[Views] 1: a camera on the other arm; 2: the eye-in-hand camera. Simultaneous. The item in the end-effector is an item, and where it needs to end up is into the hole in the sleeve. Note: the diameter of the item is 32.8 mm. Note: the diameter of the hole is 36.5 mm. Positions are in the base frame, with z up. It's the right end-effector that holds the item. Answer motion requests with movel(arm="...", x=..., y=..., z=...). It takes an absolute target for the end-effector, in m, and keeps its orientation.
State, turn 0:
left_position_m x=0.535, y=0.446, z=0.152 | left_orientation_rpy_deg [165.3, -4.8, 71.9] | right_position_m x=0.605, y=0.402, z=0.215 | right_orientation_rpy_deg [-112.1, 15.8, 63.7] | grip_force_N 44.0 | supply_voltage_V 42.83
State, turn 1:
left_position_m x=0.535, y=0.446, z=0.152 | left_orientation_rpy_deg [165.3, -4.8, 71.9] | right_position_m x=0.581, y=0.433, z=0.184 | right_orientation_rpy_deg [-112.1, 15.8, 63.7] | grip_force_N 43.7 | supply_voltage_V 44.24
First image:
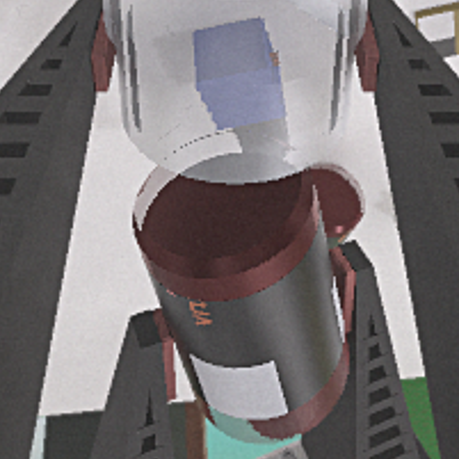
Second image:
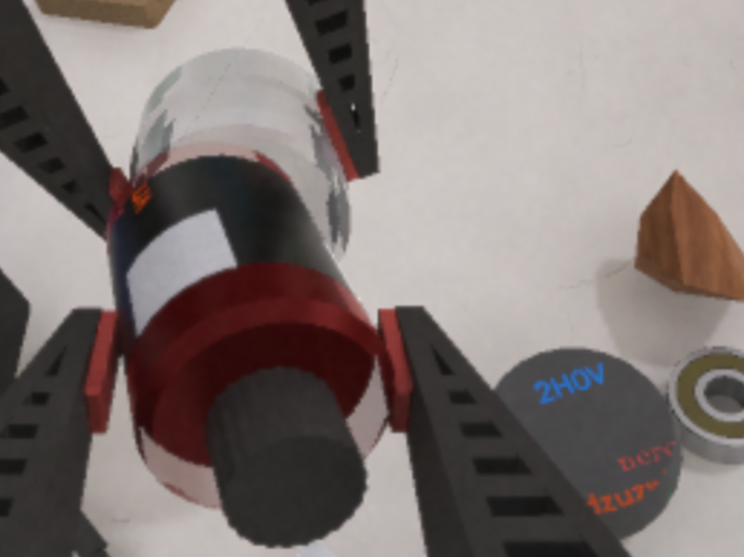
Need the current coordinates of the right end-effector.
x=0.581, y=0.433, z=0.184
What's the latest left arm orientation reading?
[165.3, -4.8, 71.9]
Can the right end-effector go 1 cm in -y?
movel(arm="right", x=0.581, y=0.423, z=0.184)
